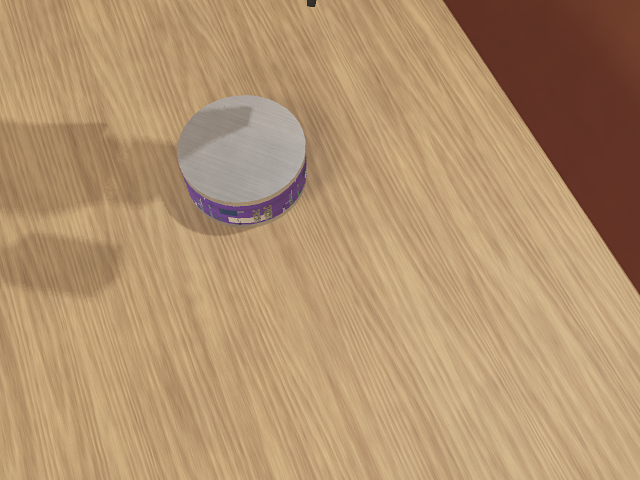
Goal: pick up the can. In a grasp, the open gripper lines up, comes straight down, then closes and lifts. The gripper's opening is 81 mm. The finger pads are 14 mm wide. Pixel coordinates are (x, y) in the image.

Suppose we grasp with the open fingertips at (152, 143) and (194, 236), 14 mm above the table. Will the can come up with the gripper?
No
